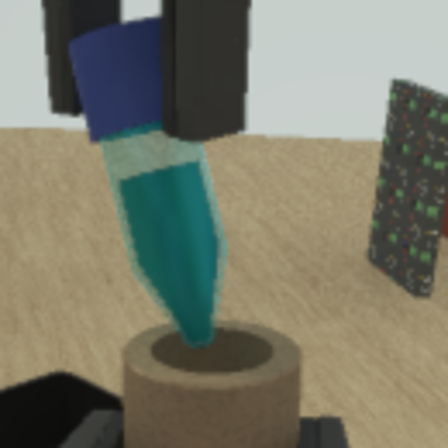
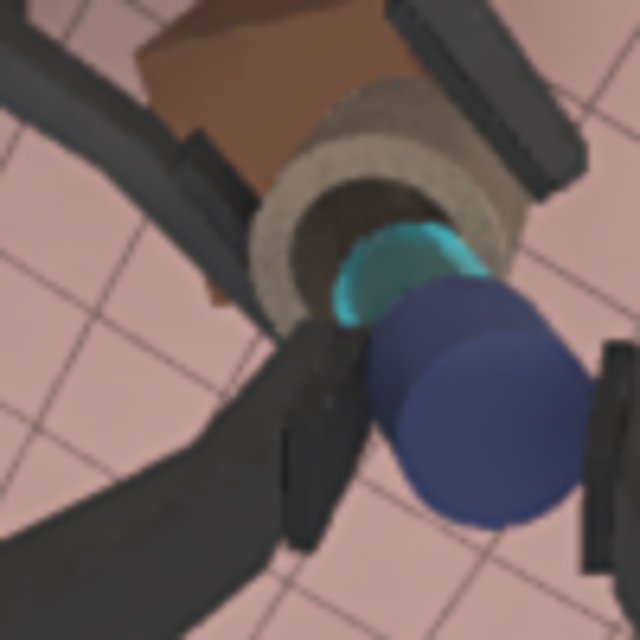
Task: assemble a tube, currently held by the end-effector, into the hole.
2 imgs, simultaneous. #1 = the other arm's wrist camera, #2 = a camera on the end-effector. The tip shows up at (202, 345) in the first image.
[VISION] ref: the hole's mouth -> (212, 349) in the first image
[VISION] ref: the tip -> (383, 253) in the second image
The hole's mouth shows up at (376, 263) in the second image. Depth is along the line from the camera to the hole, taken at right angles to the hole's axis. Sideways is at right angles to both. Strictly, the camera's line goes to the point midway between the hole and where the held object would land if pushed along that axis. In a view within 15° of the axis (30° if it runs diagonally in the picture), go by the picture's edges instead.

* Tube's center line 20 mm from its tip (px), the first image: (166, 205)
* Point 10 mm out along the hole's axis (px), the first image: (213, 281)
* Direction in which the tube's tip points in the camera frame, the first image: [0.23, 0.97, 0.09]
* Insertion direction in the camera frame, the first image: [-0.05, 0.95, 0.31]
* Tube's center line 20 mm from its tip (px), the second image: (429, 323)
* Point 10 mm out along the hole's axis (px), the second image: (359, 298)
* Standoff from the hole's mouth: 0.7 mm
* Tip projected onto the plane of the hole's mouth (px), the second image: (384, 250)
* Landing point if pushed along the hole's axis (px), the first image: (202, 350)
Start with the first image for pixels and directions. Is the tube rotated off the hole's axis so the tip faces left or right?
Right
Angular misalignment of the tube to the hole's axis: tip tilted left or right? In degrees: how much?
15 degrees right
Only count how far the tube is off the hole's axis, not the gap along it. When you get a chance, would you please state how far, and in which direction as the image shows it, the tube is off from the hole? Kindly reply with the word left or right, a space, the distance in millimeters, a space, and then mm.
left 1.4 mm
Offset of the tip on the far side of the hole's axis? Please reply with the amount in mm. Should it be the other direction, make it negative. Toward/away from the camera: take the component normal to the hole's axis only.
-0.4
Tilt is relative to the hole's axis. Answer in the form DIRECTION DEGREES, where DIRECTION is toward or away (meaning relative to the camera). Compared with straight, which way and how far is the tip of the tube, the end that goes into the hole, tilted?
toward 14
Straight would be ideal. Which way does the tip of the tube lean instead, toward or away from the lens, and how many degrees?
Toward the lens, 14°
